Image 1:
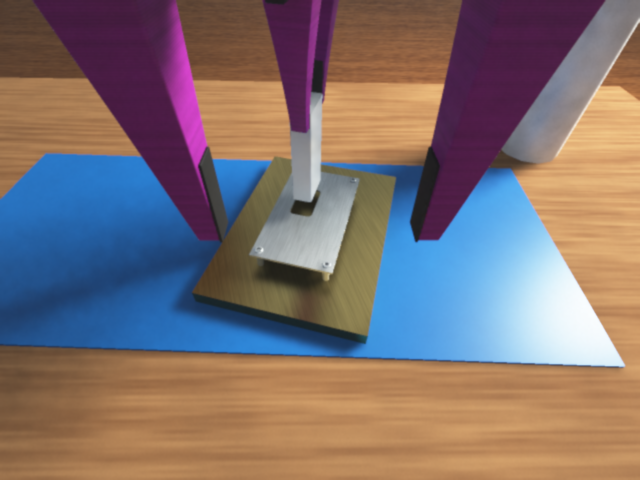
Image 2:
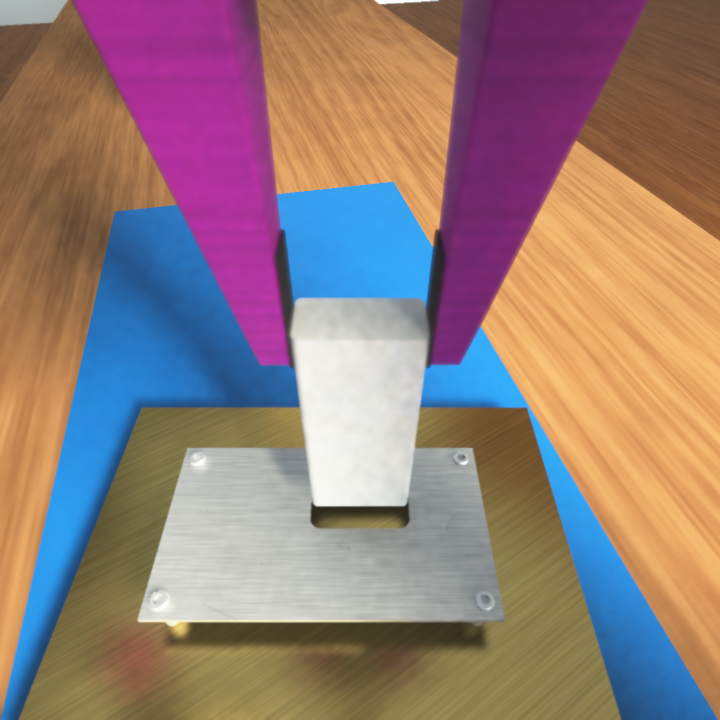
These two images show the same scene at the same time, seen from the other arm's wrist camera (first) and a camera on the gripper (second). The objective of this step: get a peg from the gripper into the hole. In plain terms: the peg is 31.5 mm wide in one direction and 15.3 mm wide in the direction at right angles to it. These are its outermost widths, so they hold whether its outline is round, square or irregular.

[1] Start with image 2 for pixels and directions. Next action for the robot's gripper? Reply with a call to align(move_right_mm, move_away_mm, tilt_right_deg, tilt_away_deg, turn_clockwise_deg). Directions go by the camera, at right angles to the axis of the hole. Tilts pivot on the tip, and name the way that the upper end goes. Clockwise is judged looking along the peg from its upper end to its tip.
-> align(0.0, 1.4, 0, 0, 0)
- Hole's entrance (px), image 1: (305, 201)
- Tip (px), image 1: (307, 188)
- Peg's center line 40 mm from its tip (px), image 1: (306, 147)
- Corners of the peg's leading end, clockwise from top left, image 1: (303, 175), (320, 178), (311, 202), (292, 199)
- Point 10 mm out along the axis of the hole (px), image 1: (305, 192)
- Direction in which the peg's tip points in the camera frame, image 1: [-0.02, 0.68, 0.73]
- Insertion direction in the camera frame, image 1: [-0.02, 0.68, 0.74]
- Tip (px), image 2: (359, 485)
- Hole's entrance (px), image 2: (359, 503)
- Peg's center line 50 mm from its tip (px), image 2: (359, 388)
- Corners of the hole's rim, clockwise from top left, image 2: (312, 479), (407, 479), (410, 528), (309, 528)
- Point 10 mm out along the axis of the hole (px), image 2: (359, 489)
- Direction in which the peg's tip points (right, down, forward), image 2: [0.00, 0.70, 0.71]
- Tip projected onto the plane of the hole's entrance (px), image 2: (359, 506)
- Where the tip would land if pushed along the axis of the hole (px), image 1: (307, 201)
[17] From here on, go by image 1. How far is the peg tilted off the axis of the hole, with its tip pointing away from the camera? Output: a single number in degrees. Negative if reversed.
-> 0
